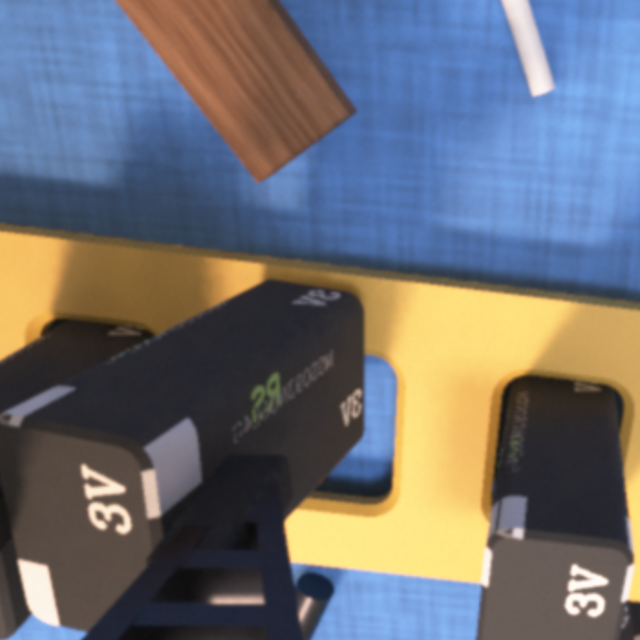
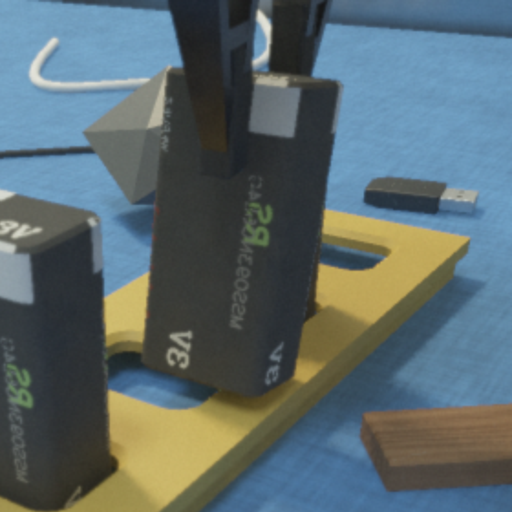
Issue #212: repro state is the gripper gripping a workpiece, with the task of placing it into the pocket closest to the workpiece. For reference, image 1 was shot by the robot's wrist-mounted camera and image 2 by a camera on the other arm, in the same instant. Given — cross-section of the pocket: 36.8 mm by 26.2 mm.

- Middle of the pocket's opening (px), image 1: [332, 433]
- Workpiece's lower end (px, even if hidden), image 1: [314, 362]
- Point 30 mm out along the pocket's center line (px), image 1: [287, 509]
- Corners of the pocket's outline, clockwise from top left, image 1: [268, 346], [397, 362], [390, 512], [273, 499]
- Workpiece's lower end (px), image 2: [217, 371]
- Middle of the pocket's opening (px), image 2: [151, 367]
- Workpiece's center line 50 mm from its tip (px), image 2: [245, 151]
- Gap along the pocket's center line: 2 mm
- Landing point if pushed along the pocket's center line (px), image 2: [216, 380]
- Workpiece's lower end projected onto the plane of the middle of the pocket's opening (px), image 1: [317, 358]

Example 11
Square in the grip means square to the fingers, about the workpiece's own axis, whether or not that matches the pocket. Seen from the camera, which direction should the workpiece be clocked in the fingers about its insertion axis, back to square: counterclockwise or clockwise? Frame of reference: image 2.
counterclockwise

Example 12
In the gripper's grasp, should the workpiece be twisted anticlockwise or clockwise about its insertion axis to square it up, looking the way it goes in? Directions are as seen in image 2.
Anticlockwise

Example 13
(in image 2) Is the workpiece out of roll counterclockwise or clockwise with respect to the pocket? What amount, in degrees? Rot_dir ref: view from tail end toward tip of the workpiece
Counterclockwise, 1°

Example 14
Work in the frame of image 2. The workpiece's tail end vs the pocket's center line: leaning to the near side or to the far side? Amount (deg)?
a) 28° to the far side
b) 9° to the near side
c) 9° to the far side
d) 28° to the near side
c

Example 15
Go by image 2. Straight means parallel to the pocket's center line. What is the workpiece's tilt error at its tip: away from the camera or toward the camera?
The tip is off by 9° toward the camera.

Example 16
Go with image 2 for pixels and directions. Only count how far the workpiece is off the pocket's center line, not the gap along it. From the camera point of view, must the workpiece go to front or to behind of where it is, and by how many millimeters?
To behind, 7 mm

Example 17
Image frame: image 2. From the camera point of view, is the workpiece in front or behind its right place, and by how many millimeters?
In front, 7 mm

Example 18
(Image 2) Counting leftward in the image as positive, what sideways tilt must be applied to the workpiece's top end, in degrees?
5°

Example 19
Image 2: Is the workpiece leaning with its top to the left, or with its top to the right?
Top to the right

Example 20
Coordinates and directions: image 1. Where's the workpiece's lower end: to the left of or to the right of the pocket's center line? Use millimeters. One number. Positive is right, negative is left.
-1

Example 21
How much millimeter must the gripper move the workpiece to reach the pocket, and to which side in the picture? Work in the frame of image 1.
1 mm to the right
